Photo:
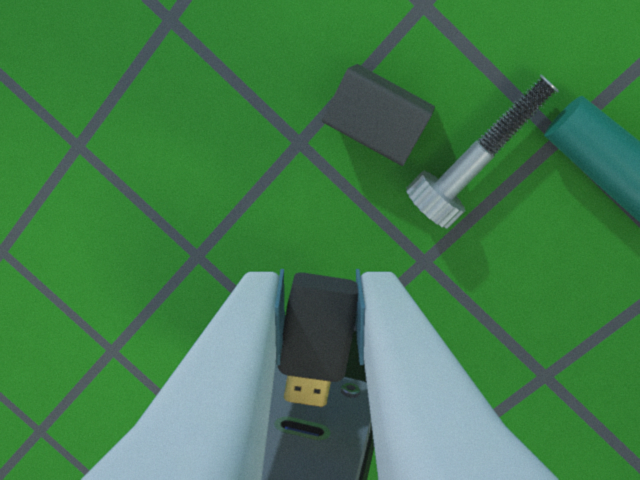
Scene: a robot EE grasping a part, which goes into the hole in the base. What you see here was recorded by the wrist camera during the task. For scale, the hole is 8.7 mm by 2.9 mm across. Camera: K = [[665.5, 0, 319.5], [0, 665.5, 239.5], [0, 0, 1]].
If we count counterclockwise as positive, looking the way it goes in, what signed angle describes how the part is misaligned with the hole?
12°
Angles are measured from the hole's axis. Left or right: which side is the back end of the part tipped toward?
Right
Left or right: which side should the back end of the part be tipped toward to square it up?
Left
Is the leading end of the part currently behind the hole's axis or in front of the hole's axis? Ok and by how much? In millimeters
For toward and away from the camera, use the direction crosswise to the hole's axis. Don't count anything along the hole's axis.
1.2 mm behind
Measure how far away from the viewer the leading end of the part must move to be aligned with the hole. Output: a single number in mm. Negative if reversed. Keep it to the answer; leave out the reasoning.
-1.2
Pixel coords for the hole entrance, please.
[302, 428]
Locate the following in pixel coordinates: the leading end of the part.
[304, 401]
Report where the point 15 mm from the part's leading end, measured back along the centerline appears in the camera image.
[317, 331]
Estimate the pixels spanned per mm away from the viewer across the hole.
3.2
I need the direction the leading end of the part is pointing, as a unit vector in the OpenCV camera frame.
[-0.16, 0.93, 0.33]
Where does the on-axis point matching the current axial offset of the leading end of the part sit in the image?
[305, 404]
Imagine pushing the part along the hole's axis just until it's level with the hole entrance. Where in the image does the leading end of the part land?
[301, 424]
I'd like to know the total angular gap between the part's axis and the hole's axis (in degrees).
2
